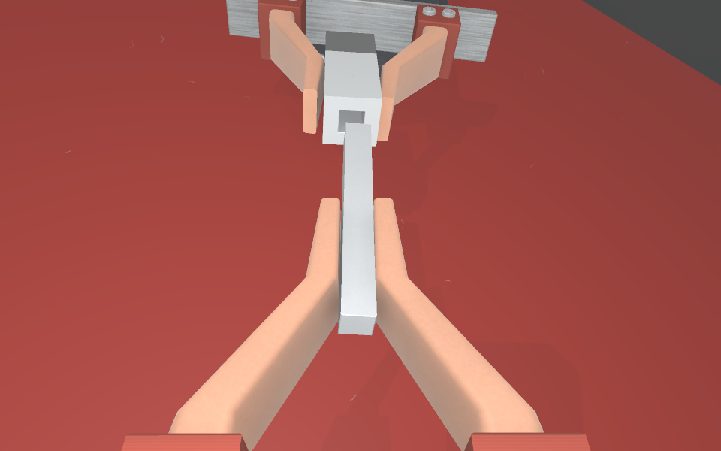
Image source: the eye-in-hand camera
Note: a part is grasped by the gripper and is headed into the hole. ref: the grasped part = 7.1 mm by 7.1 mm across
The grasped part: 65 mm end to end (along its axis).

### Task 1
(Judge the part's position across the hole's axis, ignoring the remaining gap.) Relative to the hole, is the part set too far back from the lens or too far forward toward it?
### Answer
Too far forward toward the lens, 7 mm.
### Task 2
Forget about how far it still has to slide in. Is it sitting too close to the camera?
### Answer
Yes
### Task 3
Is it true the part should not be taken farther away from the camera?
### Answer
No
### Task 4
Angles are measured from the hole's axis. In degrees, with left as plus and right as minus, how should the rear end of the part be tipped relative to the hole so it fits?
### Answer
-2°
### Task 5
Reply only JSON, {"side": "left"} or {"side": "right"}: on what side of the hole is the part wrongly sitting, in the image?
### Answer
{"side": "right"}
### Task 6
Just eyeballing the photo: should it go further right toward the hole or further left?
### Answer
It should go further left.
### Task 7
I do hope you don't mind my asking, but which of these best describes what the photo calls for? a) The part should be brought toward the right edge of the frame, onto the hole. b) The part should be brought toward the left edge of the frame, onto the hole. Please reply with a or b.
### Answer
b
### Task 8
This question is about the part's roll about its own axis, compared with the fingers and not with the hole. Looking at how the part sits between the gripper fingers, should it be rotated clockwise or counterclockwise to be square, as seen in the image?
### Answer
Counterclockwise
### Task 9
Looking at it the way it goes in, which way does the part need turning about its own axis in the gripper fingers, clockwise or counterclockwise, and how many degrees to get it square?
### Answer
6° counterclockwise
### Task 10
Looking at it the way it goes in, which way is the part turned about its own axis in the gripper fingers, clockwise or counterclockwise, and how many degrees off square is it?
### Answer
6° clockwise
